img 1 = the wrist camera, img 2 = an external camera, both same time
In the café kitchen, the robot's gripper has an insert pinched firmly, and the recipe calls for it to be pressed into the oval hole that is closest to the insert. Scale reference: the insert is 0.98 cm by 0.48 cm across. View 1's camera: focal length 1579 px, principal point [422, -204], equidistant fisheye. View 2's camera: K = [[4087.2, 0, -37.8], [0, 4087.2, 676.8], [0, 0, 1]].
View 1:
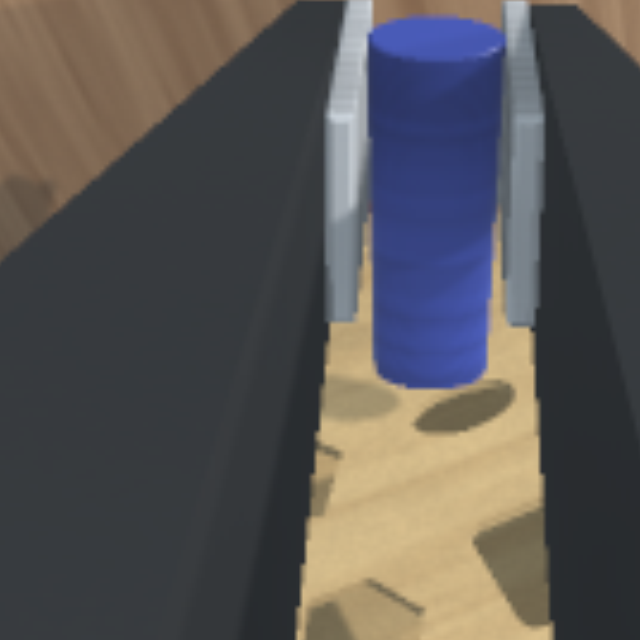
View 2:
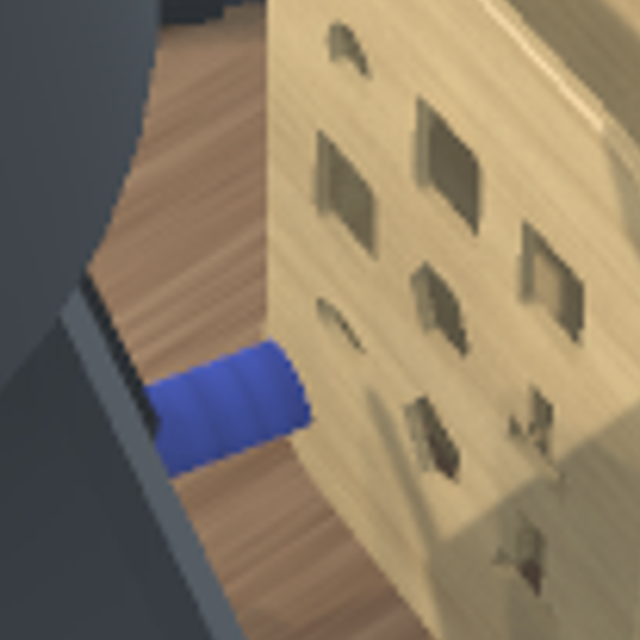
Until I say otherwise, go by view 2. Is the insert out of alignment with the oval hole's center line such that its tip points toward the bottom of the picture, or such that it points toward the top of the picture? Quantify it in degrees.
Down, 1°

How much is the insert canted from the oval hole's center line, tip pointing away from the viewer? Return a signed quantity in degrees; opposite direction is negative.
+1

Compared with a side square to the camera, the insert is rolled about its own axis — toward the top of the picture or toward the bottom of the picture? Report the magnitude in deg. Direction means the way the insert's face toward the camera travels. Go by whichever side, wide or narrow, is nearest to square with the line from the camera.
Unclear from this view: probably between 27° up and 3° down. I'd look again from closer, or from another side.

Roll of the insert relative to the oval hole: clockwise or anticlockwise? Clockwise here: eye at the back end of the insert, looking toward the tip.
Clockwise

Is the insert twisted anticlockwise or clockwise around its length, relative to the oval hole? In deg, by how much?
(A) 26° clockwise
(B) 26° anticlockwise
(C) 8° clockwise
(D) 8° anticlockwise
A
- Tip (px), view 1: [429, 369]
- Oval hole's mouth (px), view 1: [463, 406]
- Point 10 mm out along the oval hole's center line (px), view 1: [465, 342]
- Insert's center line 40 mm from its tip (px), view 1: [436, 38]
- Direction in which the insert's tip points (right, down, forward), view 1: [-0.01, 0.83, 0.55]
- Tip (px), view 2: [292, 382]
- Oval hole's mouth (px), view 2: [341, 334]
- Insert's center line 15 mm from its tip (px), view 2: [160, 431]
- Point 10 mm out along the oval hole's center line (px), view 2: [255, 368]
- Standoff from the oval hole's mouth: 7.6 mm
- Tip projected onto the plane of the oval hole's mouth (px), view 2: [357, 356]
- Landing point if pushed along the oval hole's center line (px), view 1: [429, 417]
